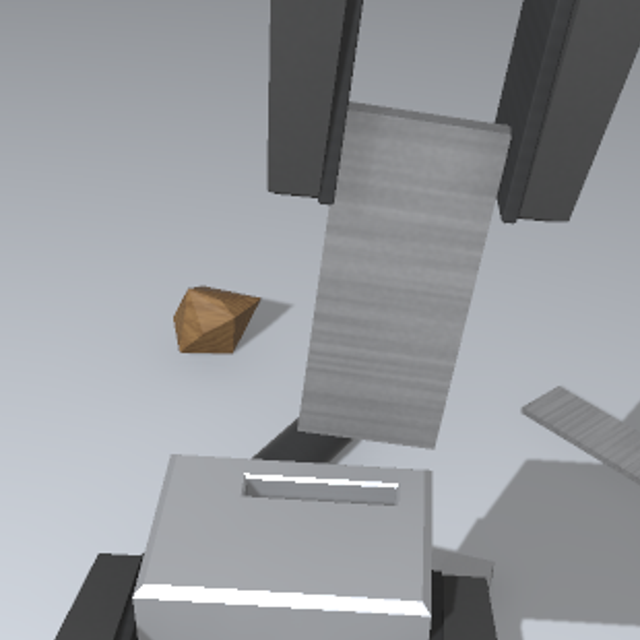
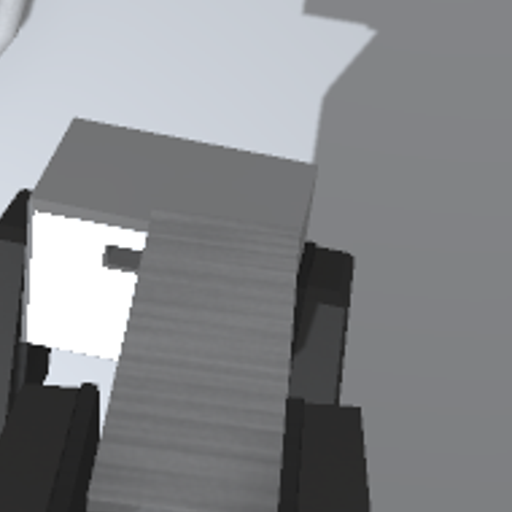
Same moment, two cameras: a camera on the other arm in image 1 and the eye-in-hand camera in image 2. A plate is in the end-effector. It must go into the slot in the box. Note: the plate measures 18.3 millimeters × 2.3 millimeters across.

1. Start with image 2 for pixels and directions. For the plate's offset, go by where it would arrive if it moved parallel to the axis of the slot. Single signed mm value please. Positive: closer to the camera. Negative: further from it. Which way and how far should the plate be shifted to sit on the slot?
-10.0

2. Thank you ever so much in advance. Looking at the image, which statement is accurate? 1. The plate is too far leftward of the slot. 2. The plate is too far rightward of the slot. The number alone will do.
2

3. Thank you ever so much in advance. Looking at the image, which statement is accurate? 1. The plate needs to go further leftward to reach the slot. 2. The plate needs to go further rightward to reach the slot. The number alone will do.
1

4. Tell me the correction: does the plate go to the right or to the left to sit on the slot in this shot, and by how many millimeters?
To the left, 3.6 millimeters

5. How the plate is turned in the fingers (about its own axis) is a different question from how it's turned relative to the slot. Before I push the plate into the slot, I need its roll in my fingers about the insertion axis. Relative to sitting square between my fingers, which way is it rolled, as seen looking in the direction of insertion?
Clockwise

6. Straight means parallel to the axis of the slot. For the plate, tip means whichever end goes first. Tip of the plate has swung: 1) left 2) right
1

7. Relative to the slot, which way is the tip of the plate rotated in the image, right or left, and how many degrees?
Left, 6 degrees

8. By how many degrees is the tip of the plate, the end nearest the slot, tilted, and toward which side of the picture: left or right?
6° to the left
